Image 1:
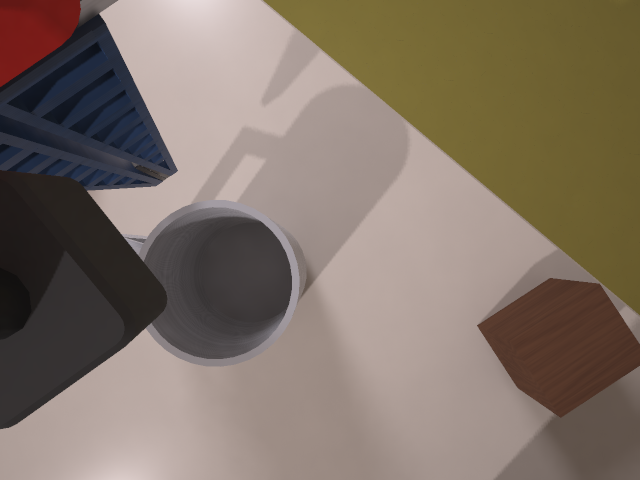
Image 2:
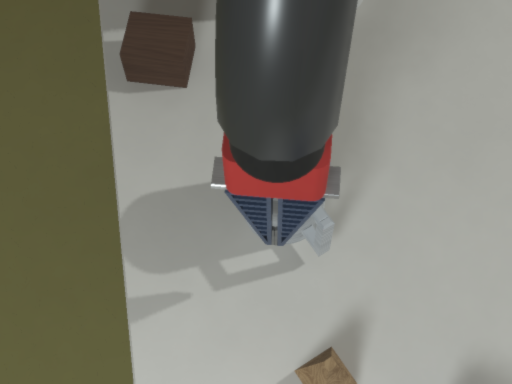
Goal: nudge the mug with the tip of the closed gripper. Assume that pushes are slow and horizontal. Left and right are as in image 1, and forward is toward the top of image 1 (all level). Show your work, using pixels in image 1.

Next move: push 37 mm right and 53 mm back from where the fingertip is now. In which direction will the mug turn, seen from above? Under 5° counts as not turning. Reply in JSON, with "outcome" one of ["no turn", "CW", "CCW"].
Center of mass: (231, 272)
Path: (164, 175) to (231, 272)
Looking along the push, its line passes 7 mm left of the center of mass.
Pushing on the left turns it clockwise.
Answer: {"outcome": "CW"}
